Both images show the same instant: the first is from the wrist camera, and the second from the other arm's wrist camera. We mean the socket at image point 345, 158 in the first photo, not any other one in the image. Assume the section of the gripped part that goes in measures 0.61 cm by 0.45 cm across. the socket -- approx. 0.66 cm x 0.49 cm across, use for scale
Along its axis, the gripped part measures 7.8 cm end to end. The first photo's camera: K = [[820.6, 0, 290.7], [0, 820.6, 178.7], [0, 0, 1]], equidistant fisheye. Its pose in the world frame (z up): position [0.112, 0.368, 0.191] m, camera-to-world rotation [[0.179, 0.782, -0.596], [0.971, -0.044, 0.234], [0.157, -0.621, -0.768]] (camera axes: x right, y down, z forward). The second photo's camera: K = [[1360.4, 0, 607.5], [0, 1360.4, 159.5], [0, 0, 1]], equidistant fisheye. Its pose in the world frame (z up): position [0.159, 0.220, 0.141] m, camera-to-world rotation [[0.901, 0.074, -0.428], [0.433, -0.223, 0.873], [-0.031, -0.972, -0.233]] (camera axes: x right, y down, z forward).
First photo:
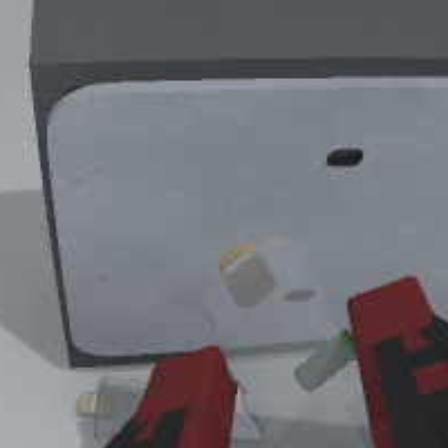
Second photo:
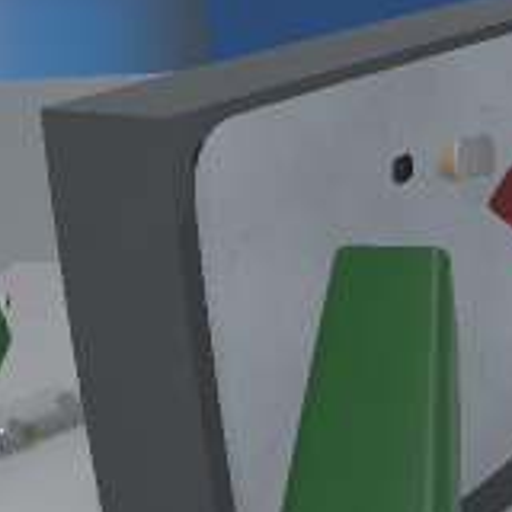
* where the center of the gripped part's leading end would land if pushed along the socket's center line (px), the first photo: [215, 131]
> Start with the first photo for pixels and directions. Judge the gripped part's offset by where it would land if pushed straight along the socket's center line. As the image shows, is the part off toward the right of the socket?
No
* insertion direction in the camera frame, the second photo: [-0.90, -0.07, 0.43]
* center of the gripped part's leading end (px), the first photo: [236, 254]
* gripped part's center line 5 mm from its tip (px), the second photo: [471, 157]
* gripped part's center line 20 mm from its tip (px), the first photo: [289, 357]
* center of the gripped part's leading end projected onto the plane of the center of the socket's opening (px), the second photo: [318, 153]
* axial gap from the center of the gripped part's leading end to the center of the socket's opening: 23.7 mm
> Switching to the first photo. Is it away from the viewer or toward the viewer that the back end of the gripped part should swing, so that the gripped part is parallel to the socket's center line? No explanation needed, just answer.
away
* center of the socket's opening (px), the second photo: [402, 169]
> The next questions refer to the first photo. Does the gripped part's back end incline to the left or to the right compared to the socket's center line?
right
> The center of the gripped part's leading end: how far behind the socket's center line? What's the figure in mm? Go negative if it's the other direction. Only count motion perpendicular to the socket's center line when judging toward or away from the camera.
-14.6
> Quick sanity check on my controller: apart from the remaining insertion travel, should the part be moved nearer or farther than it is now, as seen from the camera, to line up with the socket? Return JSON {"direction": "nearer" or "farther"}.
{"direction": "farther"}
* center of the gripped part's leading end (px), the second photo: [442, 164]
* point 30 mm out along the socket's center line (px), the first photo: [387, 307]
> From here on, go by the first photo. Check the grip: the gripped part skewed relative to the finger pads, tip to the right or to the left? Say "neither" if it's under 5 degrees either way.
left
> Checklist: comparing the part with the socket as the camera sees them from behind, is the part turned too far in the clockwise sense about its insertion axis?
No
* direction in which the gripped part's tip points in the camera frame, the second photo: [-0.93, 0.20, 0.31]
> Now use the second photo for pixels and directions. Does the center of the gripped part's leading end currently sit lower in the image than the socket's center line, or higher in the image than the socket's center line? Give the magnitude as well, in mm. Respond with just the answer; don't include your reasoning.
higher, 1.3 mm
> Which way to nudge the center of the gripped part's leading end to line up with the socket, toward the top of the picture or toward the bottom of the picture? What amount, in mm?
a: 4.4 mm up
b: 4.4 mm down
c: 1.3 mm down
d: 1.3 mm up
c
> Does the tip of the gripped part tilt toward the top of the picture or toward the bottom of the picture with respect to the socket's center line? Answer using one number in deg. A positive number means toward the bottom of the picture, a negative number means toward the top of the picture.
+16
